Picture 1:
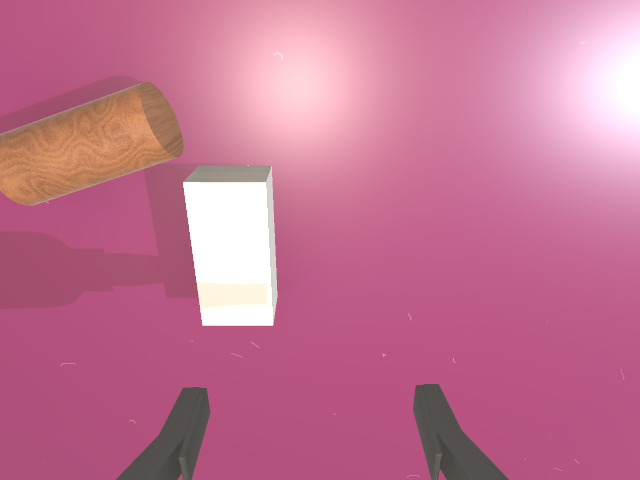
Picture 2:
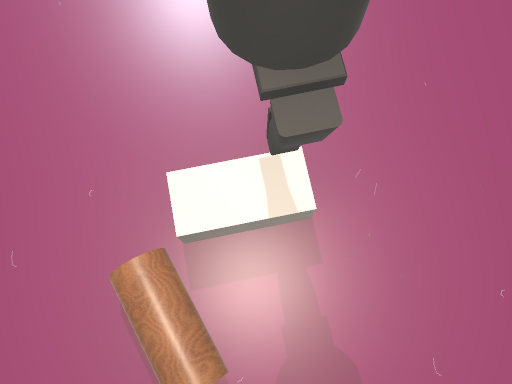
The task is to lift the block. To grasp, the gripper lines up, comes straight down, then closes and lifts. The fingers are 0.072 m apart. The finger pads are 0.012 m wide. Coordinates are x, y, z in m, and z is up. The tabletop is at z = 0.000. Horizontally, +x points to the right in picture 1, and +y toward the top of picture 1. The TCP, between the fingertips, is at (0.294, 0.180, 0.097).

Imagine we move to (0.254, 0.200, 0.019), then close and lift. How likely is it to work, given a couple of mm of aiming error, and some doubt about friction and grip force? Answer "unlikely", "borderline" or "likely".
likely
